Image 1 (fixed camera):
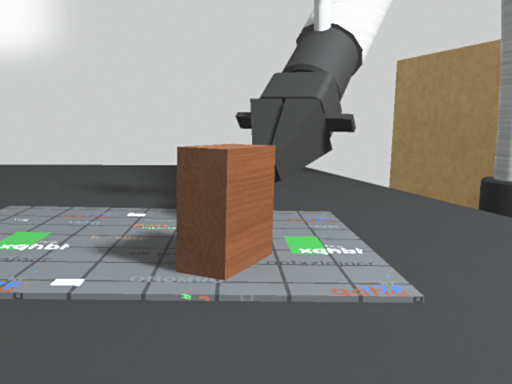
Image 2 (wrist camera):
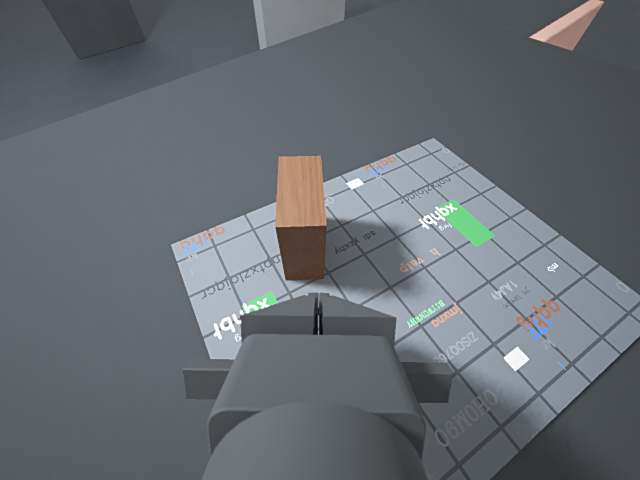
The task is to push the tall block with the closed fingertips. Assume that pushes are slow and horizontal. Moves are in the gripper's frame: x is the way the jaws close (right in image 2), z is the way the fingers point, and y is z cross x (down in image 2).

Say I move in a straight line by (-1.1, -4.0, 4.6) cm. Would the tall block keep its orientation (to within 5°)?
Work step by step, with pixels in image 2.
The push goes from (318, 308) to (303, 222).
In image 2, it goes mostly up.
The center of mass is at (302, 220). Projected to the push's height, it's at (301, 209).
The push's line passes through the center of mass.
Pushing up, through the center of mass, slides it with almost no turn.
Answer: Yes.
